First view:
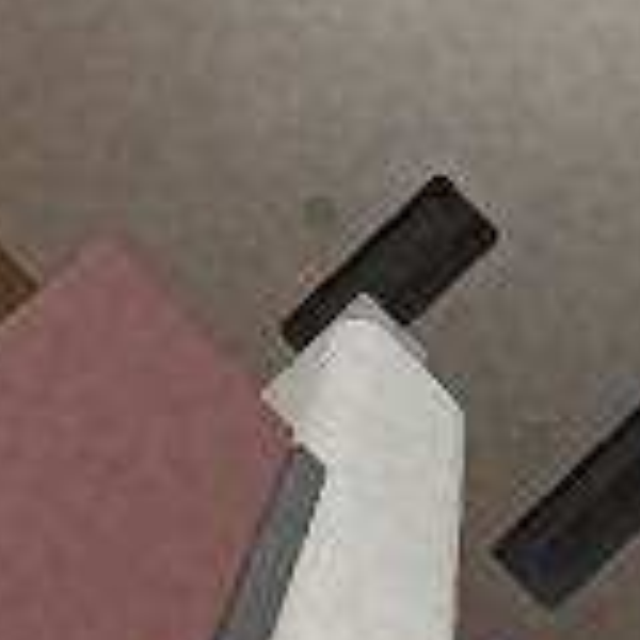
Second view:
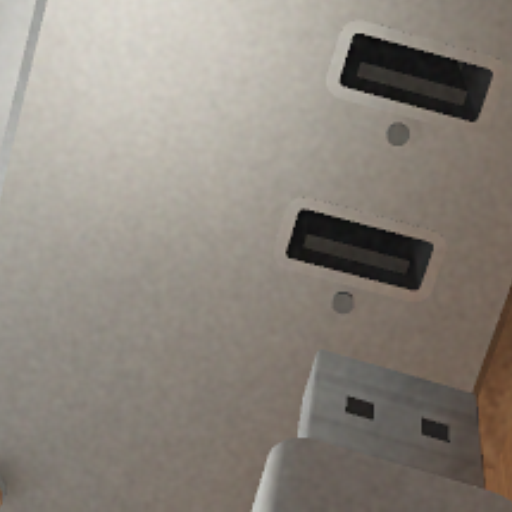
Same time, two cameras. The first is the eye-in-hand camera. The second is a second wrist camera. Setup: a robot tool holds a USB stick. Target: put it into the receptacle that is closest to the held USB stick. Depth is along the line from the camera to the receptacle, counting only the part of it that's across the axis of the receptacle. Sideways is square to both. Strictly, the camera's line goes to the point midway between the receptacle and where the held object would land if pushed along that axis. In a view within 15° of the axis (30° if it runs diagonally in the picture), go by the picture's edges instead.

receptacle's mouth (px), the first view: (389, 281)
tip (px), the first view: (305, 414)
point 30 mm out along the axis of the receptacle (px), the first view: (315, 492)
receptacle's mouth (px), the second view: (359, 249)
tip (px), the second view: (389, 395)
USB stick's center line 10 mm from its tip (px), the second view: (387, 491)
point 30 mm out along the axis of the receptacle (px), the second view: (374, 492)
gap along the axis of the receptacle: 18.6 mm
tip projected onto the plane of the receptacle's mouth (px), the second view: (377, 264)
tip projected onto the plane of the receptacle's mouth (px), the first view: (352, 294)

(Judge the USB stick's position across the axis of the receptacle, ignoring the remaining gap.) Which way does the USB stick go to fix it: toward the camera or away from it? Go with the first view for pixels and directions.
Toward the camera, 1.3 mm.

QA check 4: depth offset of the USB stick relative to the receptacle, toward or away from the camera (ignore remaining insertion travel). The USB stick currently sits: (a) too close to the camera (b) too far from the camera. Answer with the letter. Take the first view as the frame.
b

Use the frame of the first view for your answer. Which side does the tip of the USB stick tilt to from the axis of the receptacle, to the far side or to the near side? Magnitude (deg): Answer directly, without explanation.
far side, 3.8 degrees

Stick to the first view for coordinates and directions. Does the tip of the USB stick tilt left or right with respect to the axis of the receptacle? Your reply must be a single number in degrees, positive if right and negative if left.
-2.1

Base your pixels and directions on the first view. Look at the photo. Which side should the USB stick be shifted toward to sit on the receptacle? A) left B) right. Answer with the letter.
B

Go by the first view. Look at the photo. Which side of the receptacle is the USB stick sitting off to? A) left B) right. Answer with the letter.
A
